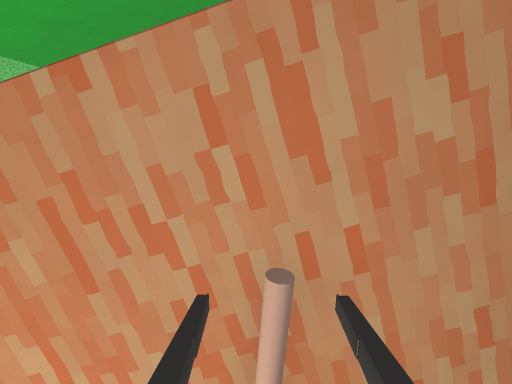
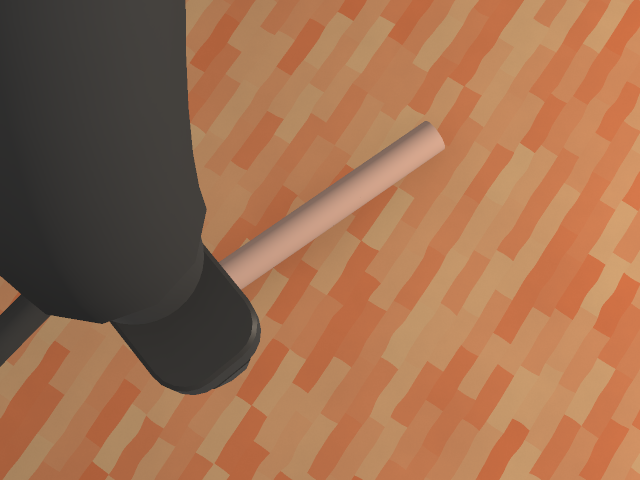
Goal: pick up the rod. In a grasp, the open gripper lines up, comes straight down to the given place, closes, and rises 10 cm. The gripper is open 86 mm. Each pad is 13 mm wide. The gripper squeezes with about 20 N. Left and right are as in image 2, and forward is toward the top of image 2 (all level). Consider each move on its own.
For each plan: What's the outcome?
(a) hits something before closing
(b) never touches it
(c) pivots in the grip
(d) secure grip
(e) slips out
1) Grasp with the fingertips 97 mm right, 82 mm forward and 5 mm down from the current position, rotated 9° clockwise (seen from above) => b
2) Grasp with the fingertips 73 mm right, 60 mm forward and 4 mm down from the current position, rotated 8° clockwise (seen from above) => b
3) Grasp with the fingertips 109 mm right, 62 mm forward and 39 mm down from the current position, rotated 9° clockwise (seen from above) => a
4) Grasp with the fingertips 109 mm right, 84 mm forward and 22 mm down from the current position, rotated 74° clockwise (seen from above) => a
